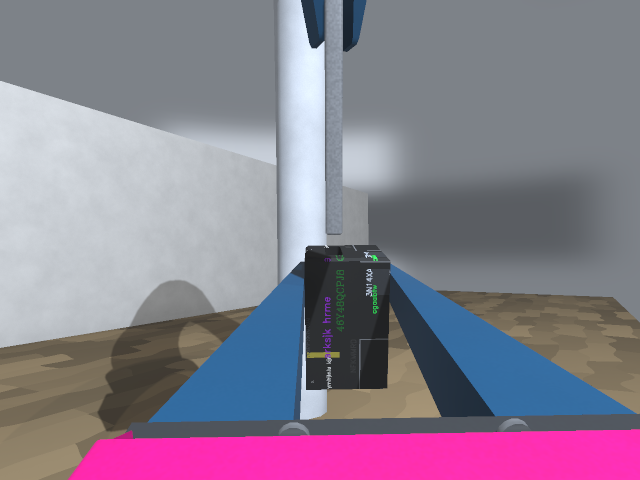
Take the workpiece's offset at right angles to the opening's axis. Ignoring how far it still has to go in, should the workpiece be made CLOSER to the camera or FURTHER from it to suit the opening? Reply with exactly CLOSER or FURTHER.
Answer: FURTHER

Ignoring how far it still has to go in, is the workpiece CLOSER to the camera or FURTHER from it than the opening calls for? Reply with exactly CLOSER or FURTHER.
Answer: CLOSER

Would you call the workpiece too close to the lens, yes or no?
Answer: Yes
